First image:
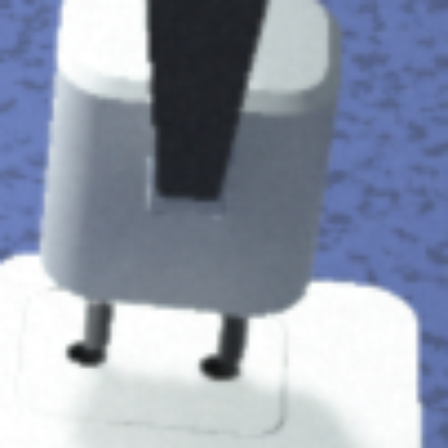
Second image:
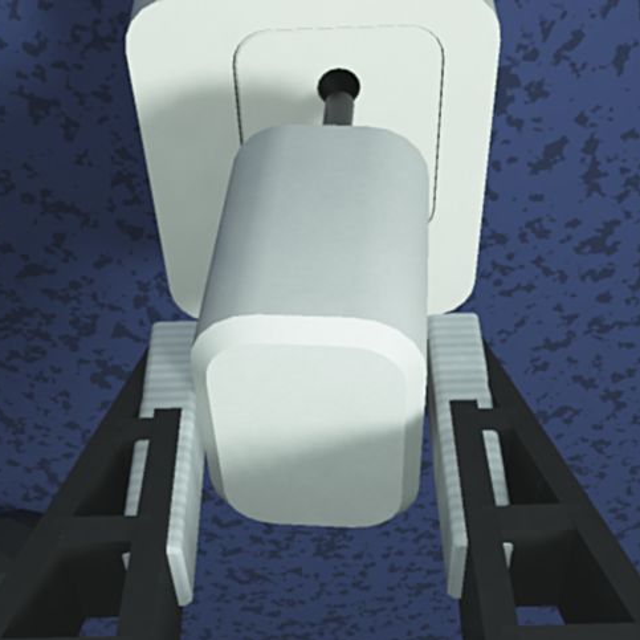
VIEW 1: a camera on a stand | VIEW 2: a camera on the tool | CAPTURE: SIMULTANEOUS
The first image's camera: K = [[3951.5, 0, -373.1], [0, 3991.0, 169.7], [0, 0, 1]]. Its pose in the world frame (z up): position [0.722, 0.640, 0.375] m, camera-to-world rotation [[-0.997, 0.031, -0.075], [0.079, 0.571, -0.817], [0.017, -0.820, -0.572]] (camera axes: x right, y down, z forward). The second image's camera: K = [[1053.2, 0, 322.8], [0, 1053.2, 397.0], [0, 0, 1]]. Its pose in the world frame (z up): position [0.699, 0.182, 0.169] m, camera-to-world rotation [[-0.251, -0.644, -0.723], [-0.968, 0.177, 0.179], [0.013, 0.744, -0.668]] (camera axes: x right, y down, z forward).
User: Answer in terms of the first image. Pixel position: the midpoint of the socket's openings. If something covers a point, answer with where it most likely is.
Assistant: (152, 360)

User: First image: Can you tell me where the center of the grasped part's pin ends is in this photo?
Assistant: (163, 349)

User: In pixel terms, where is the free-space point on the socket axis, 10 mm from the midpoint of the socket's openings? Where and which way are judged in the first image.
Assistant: (159, 303)

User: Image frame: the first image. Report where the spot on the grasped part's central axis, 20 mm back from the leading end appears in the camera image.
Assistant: (176, 242)

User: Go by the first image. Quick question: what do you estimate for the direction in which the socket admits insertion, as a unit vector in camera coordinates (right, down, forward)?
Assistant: [-0.02, 0.82, 0.57]

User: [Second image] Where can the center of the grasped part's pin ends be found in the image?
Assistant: (341, 157)

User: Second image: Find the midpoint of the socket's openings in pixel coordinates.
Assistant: (339, 142)

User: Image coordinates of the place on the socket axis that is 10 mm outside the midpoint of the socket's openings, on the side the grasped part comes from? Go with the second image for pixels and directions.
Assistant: (341, 182)

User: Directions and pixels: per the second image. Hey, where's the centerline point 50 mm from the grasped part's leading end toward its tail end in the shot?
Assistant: (314, 401)

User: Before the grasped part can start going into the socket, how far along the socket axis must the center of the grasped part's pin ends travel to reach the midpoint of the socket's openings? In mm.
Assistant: 2 mm

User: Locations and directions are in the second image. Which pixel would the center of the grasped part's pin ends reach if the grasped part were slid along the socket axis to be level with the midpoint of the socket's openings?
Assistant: (340, 149)

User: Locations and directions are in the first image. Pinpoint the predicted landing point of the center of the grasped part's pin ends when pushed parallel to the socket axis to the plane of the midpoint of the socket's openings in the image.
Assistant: (162, 360)

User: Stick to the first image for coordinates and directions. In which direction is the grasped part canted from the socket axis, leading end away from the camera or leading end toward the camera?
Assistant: away

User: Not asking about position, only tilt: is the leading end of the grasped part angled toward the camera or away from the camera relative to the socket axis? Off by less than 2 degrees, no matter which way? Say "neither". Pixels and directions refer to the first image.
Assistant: away
